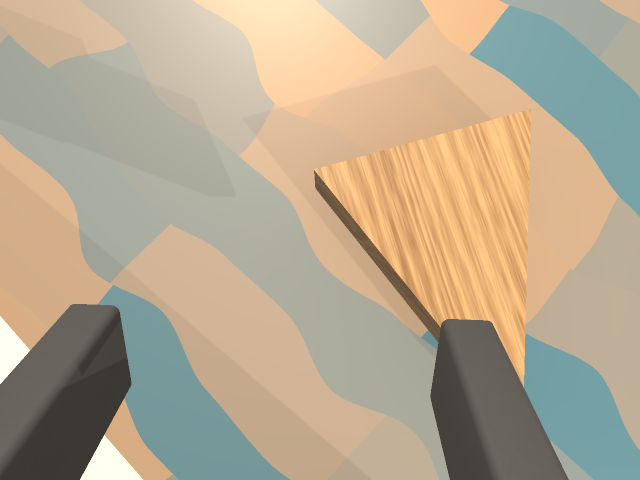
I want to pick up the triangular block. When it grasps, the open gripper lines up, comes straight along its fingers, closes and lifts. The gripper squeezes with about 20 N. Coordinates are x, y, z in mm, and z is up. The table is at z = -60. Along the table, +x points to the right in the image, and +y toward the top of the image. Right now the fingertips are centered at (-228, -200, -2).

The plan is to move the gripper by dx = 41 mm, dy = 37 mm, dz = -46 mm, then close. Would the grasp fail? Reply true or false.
false

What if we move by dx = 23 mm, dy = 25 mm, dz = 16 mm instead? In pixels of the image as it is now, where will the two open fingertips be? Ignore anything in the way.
(218, 220) and (560, 233)

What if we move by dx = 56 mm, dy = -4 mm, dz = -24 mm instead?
(365, 355) and (621, 366)

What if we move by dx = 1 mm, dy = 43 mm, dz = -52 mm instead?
(197, 213) and (399, 221)

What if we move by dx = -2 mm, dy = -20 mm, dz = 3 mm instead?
(109, 440) and (433, 455)
